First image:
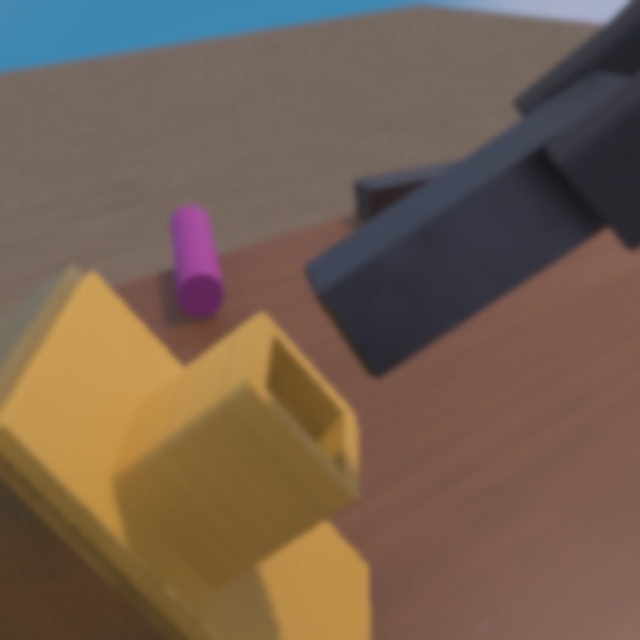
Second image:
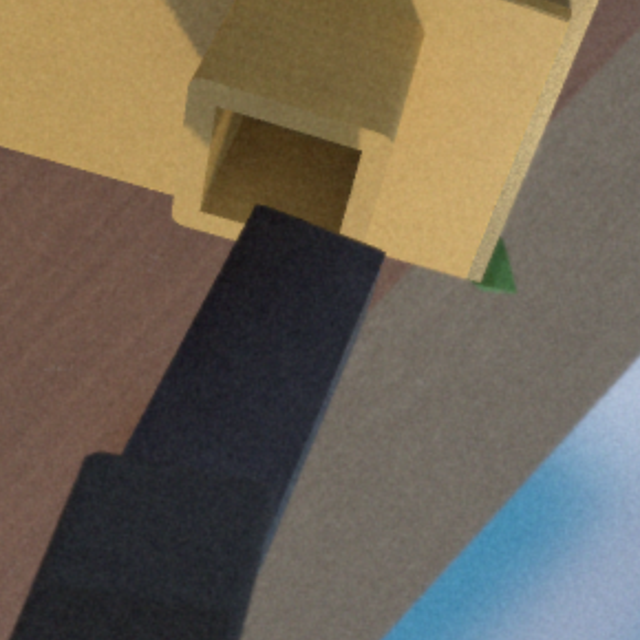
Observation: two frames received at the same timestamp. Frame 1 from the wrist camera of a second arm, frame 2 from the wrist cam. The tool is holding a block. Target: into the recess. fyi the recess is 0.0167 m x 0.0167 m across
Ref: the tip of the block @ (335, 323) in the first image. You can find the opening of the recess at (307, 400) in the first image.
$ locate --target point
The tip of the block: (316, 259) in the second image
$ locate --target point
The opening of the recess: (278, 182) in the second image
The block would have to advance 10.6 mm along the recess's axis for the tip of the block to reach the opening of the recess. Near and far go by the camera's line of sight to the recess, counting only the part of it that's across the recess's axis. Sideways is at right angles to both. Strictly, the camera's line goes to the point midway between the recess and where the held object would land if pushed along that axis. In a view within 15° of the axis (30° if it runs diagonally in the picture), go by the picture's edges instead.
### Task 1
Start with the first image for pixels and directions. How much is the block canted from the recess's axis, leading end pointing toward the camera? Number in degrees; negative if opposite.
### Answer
13
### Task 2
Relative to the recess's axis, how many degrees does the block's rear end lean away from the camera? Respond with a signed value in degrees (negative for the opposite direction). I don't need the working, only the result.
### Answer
13
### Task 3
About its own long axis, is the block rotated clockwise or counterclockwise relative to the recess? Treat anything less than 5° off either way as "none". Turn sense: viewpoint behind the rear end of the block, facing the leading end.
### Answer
none
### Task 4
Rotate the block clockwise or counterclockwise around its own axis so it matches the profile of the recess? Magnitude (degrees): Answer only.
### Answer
0°
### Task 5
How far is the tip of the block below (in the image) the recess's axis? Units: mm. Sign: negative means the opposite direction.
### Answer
-6.4
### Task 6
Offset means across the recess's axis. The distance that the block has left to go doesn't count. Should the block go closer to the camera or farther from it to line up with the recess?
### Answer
Farther
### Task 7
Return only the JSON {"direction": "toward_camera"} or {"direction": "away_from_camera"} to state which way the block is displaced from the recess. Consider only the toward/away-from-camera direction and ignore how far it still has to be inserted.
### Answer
{"direction": "toward_camera"}
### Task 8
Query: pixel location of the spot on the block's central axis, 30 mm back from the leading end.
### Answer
(518, 201)
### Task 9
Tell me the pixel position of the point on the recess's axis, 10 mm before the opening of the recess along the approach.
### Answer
(362, 361)
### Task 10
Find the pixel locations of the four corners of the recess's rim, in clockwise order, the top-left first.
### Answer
(273, 332), (344, 411), (344, 473), (265, 387)
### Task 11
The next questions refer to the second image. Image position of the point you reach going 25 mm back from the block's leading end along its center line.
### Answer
(225, 451)
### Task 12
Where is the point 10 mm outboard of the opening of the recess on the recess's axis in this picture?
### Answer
(256, 237)
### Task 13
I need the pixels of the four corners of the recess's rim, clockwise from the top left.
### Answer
(215, 106), (362, 150), (334, 249), (199, 211)
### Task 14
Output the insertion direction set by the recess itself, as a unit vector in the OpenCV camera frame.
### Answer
[0.03, -0.69, 0.72]
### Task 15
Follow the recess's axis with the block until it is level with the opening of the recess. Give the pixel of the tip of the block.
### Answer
(336, 199)
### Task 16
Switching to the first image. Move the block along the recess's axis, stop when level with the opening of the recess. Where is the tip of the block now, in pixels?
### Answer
(276, 365)
